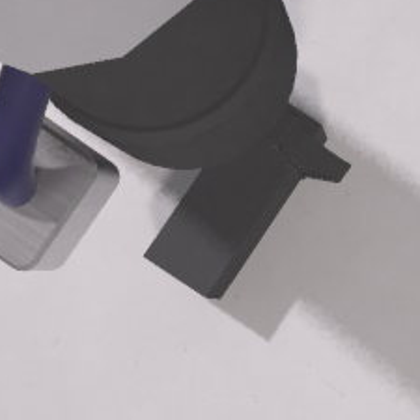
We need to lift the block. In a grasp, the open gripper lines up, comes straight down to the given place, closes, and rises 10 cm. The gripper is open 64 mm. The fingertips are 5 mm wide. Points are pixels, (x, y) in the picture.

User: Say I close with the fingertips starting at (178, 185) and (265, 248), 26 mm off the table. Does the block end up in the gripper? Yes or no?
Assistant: Yes
